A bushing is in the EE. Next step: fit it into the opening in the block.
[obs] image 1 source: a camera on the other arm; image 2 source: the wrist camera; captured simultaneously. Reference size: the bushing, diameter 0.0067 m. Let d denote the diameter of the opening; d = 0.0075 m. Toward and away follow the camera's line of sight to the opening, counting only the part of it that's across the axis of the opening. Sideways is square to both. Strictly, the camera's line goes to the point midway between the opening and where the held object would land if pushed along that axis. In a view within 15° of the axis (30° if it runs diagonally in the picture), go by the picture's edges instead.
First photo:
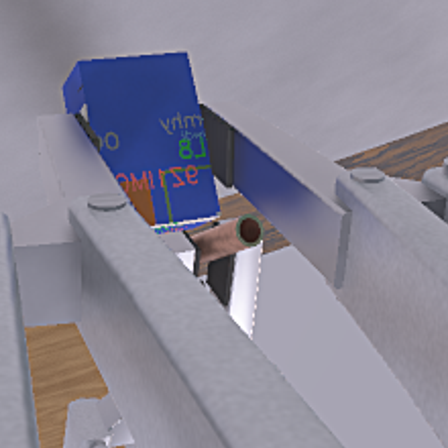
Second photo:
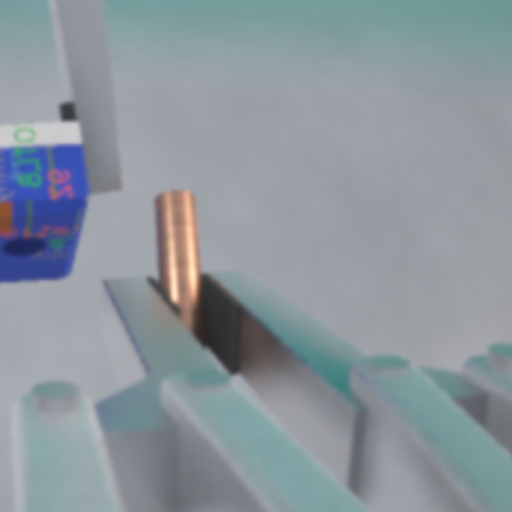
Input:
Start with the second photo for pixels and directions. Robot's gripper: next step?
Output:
Tilt the bushing's tail end 6° right, pivoting on its tip. Move the bushing 25.4 mm left and 10.8 mm away from the camera. Then push it straight in.
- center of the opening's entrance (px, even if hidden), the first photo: [130, 169]
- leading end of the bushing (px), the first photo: [249, 230]
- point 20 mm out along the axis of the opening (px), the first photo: [104, 190]
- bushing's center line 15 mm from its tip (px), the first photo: [214, 243]
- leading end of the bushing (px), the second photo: [174, 200]
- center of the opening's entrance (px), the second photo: [24, 246]
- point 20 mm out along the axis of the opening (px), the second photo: [35, 359]
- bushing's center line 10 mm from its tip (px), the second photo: [178, 258]
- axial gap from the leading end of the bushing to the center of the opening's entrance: 0.5 mm
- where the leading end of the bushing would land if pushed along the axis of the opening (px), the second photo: [174, 197]
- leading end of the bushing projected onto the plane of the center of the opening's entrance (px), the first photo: [250, 230]

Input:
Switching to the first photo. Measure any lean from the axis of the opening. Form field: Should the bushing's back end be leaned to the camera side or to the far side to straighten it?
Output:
The back end should be leaned 6° to the far side.
